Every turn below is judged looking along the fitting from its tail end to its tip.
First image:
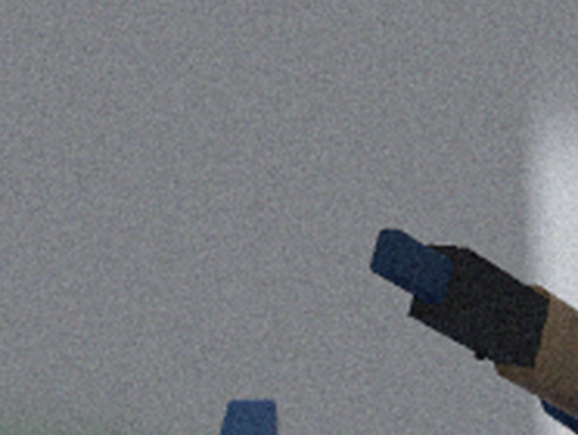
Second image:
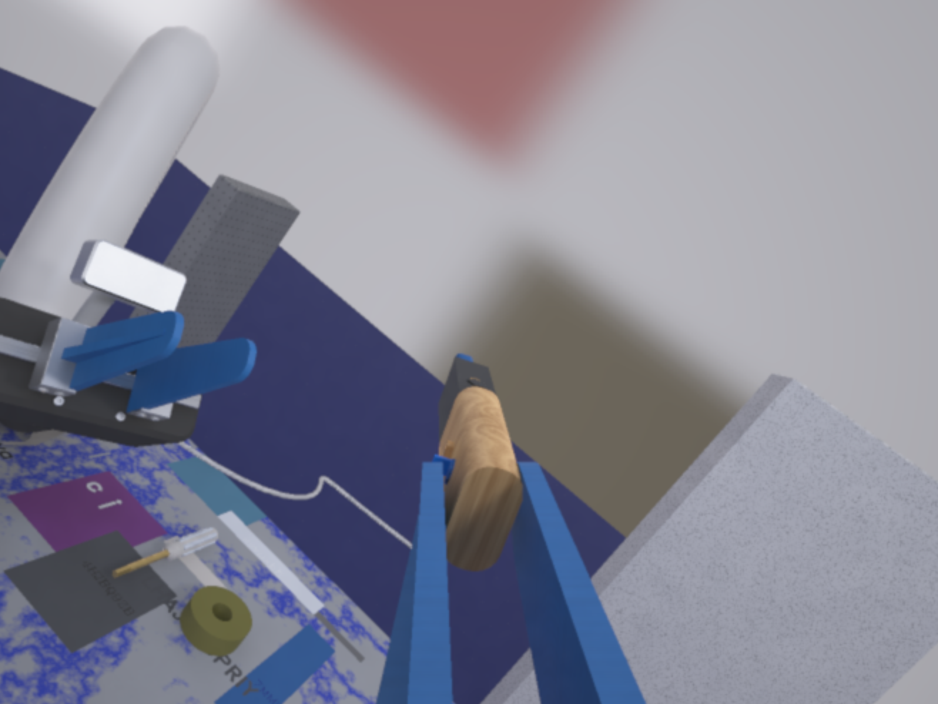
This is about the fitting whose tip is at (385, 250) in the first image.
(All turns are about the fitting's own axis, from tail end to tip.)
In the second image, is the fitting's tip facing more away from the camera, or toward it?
away
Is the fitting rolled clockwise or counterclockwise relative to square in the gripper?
clockwise
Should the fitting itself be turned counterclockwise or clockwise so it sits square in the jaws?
counterclockwise
